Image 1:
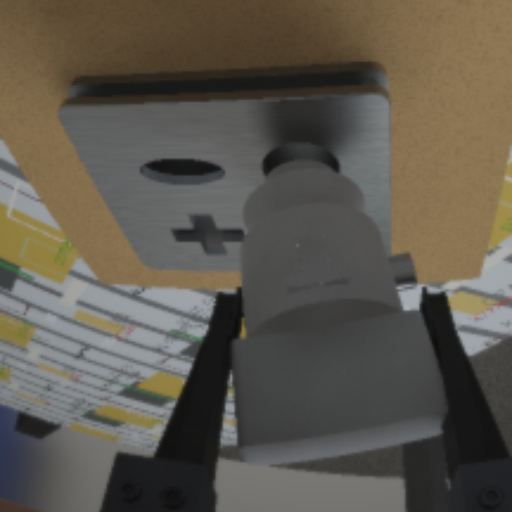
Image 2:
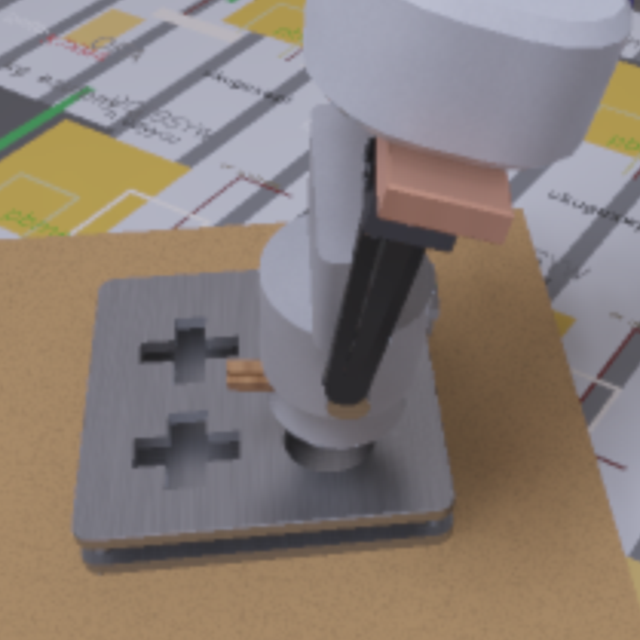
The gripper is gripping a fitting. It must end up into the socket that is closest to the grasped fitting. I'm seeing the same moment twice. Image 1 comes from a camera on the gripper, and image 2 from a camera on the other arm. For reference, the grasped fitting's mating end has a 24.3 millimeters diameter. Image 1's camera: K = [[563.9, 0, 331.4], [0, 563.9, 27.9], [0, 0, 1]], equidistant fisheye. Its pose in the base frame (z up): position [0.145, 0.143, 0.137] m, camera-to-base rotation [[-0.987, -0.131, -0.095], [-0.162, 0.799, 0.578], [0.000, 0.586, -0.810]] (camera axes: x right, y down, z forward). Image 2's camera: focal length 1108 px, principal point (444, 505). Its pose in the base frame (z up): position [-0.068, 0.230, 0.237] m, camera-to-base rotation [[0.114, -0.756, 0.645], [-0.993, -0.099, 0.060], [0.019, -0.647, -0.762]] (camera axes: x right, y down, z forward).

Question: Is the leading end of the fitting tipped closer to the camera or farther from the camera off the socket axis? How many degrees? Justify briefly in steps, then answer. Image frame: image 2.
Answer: If it were straight, the fitting would be seen about 45° from end-on
It's seen about 36° from end-on
Its tail end leans 45 - 36 = 9° closer to the camera, so its leading end points farther from the camera
Answer: Farther, 9 deg
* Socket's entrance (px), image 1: (301, 169)
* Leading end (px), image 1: (300, 187)
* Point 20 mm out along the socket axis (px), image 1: (298, 221)
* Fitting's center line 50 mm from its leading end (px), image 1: (326, 331)
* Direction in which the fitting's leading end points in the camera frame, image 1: [-0.16, -0.49, 0.86]
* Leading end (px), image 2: (335, 413)
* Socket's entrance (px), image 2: (329, 437)
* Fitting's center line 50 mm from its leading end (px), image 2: (346, 281)
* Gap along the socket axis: 9.0 mm
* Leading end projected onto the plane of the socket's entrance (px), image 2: (337, 437)
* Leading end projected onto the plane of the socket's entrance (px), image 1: (301, 164)
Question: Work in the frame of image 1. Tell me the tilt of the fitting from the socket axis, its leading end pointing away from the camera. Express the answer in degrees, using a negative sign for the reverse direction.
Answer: 7
